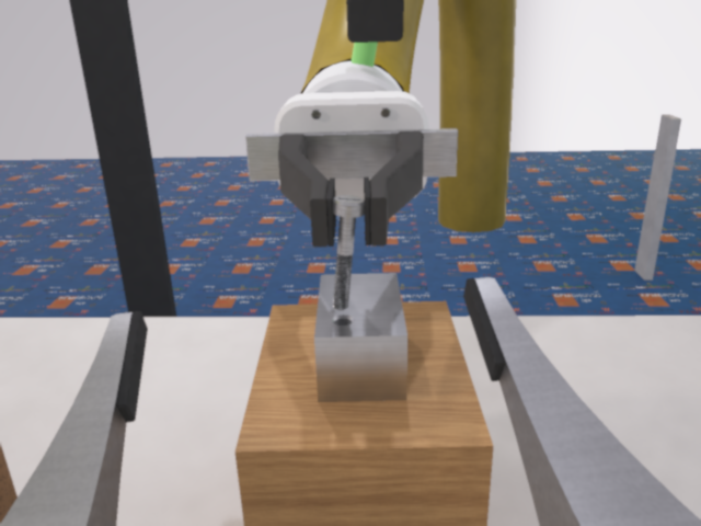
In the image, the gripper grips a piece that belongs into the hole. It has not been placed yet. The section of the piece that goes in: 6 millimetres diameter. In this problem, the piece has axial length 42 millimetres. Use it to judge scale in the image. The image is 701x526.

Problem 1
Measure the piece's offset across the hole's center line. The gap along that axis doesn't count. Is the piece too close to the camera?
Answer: No.
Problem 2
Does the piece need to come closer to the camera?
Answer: Yes.
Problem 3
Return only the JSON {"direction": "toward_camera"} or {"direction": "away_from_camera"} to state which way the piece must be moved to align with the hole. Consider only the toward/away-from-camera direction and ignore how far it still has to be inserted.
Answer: {"direction": "toward_camera"}
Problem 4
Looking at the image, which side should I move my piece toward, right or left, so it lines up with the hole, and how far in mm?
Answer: Right, 0.7 mm
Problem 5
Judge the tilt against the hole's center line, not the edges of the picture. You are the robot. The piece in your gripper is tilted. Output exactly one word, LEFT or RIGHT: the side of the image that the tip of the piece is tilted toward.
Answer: LEFT
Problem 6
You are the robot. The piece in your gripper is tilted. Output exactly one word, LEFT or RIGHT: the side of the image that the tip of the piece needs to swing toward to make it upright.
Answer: RIGHT
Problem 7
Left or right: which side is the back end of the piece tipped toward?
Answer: Right
